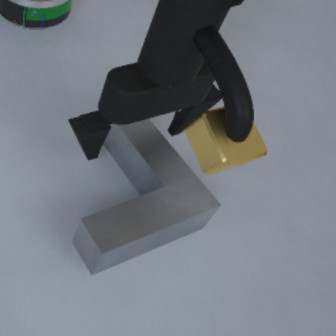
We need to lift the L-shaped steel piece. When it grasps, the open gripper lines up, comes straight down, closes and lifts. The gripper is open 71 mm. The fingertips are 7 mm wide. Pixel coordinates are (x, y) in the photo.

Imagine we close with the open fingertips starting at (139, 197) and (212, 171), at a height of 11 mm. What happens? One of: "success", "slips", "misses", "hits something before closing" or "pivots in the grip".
success
